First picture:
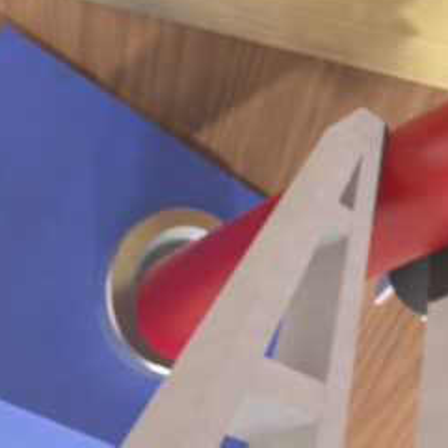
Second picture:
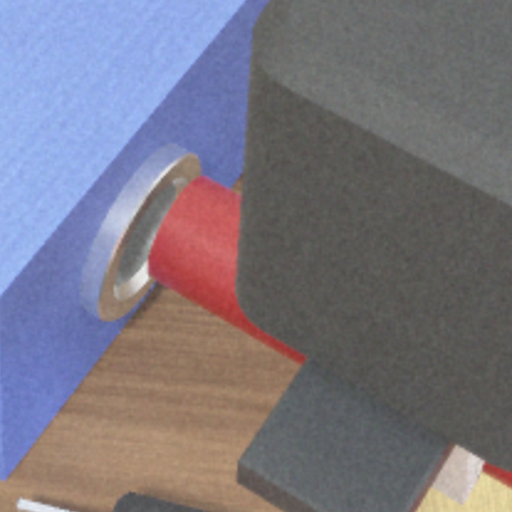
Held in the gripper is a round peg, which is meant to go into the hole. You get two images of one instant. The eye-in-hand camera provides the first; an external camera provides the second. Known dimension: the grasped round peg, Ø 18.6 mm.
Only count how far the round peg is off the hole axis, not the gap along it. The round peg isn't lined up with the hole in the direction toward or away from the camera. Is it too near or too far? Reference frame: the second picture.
Too near
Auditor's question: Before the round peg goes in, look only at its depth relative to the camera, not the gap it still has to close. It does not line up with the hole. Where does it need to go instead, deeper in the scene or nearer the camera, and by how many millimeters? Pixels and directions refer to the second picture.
Deeper in the scene, 4.3 mm
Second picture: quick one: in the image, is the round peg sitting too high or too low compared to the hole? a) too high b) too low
a
